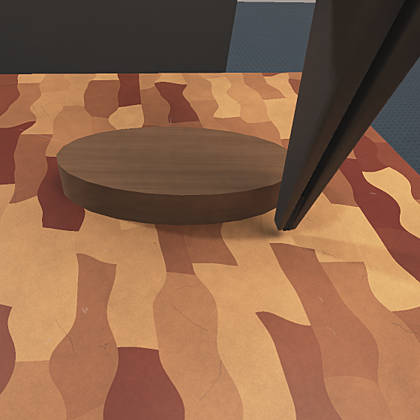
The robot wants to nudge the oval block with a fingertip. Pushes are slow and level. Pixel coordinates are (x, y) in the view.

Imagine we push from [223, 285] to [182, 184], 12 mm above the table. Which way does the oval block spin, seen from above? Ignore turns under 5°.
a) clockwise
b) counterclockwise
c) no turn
c
